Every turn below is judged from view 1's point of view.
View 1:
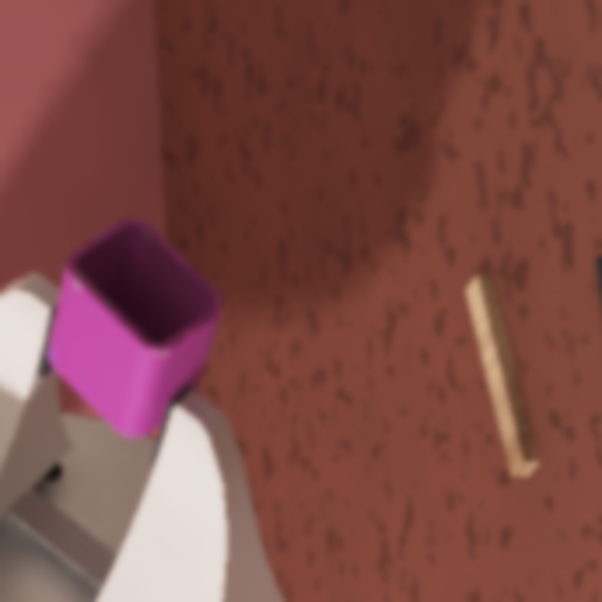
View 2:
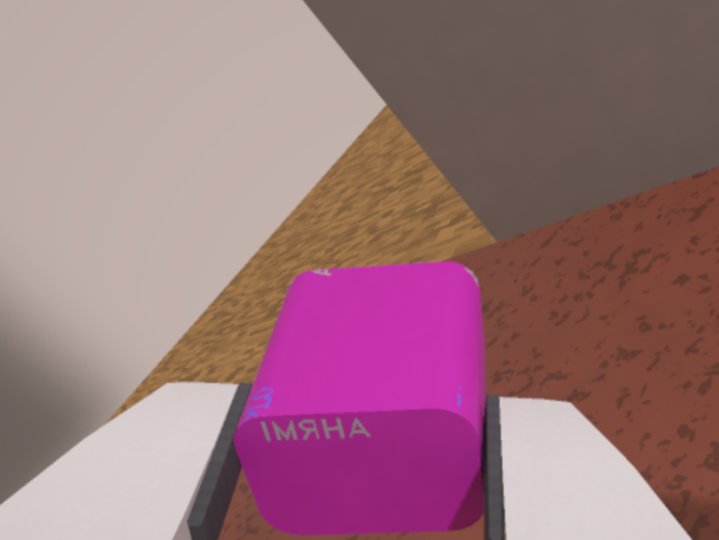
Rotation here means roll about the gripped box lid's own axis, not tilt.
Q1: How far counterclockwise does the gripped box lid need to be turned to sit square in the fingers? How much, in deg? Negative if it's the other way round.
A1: 8
